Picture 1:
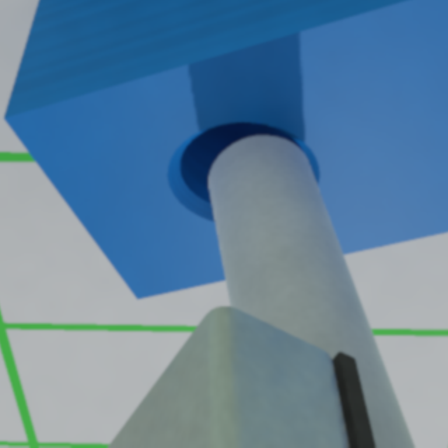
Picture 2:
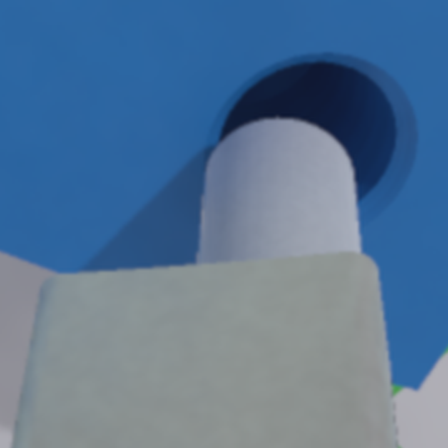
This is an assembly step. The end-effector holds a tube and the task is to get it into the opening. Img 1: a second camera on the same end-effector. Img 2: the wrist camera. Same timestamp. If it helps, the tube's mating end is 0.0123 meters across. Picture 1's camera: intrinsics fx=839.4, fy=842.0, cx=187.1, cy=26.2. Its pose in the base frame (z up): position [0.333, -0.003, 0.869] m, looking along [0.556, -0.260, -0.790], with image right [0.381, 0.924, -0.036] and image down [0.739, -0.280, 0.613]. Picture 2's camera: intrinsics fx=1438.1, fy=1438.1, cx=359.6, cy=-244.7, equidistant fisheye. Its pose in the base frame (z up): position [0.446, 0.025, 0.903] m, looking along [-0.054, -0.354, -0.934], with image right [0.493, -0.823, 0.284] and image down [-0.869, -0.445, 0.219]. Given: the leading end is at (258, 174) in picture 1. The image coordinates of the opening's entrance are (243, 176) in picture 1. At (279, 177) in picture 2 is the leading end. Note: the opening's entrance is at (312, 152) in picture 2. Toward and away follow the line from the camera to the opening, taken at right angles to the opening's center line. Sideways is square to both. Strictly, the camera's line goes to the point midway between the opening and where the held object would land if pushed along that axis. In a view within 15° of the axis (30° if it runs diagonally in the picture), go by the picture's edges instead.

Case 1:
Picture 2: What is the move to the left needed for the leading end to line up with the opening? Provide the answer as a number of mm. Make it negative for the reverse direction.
-3.5
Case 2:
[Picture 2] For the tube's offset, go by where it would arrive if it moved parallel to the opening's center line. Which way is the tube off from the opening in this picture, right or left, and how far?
Left, 3.5 mm
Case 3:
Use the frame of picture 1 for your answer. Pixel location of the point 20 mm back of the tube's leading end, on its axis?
(292, 296)
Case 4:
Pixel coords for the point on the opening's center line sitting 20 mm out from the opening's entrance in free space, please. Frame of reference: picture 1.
(246, 320)
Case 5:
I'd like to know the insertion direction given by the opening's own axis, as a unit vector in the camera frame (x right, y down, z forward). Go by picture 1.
[0.04, -0.61, 0.79]
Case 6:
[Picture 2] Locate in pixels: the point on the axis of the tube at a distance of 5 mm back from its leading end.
(279, 208)
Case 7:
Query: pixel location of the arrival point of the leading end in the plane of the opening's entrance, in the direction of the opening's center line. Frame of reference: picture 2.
(272, 163)
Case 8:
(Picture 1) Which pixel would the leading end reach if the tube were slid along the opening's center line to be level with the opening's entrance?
(257, 159)
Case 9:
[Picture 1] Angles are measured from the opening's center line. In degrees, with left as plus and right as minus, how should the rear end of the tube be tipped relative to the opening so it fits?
+8°
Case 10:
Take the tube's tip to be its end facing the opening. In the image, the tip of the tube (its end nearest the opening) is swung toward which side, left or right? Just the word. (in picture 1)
left
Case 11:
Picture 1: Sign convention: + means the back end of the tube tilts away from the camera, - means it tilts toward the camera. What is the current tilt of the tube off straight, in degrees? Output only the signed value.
-11
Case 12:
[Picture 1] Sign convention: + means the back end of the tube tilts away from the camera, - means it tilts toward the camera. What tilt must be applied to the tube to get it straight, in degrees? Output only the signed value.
+11
